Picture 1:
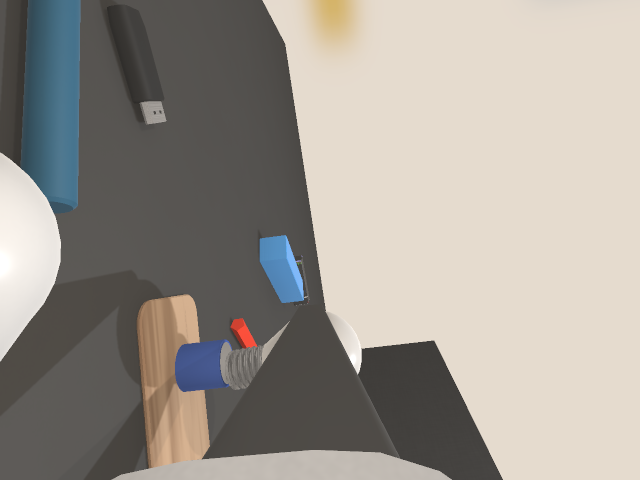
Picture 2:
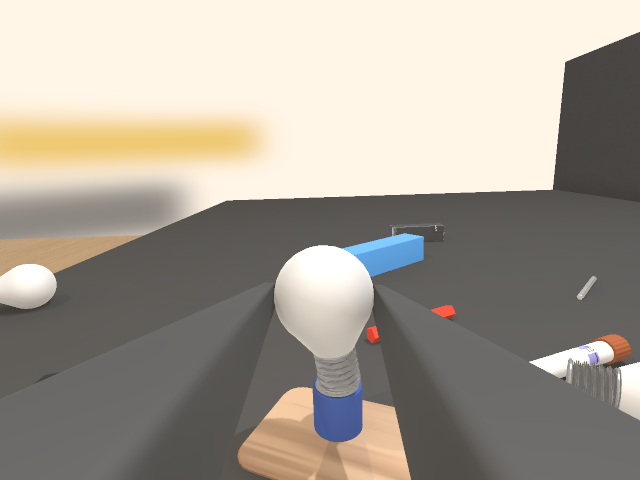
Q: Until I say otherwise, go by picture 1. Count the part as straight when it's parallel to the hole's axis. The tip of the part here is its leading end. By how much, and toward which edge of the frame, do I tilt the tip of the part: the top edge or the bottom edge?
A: 3.5° toward the top edge
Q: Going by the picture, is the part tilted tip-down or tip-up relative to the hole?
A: tip-down
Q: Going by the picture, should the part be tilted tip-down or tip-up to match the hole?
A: tip-up
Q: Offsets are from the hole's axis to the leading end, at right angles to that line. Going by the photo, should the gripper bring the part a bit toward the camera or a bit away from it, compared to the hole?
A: A bit away from the camera, 2.9 mm.
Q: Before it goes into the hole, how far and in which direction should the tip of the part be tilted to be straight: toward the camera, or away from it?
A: 8.5° toward the camera
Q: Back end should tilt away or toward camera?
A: away
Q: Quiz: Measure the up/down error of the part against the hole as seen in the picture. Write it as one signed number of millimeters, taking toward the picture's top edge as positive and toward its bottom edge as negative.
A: -3.4 mm
